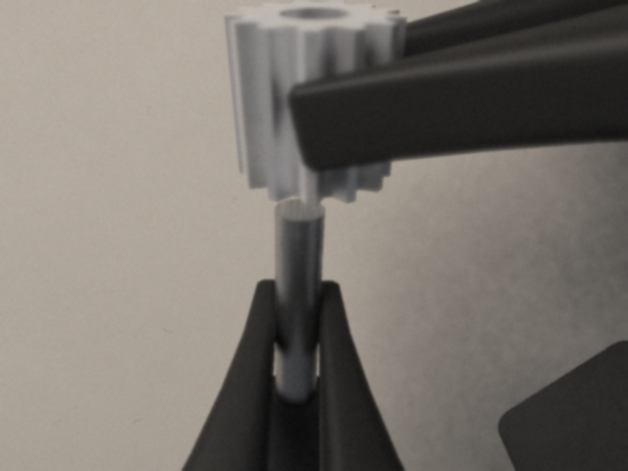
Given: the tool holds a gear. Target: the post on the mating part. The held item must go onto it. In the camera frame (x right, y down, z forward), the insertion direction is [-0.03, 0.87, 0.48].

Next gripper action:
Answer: Tilt the gear's back end 5 degrees away from the camera, pivoting on its leading end. Shift the gear 2.2 mm left. Then slide it straight on.
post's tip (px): x=300, y=209
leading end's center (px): x=315, y=168
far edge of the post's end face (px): x=300, y=198
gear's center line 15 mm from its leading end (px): x=315, y=71
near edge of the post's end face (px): x=299, y=220
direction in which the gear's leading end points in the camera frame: [0.00, 0.83, 0.56]
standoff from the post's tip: 7.4 mm
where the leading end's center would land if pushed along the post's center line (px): x=313, y=210
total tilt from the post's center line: 6 degrees
